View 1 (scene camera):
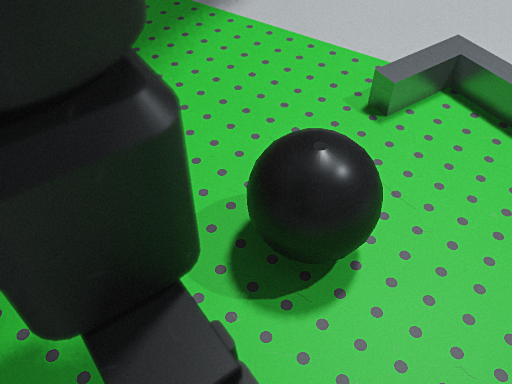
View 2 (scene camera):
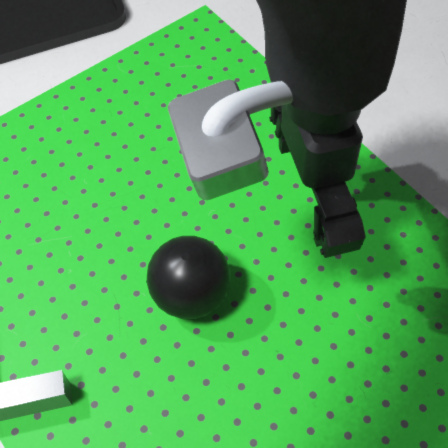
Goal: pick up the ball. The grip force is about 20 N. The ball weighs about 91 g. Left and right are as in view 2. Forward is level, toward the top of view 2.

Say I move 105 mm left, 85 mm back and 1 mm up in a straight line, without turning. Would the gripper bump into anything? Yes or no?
No
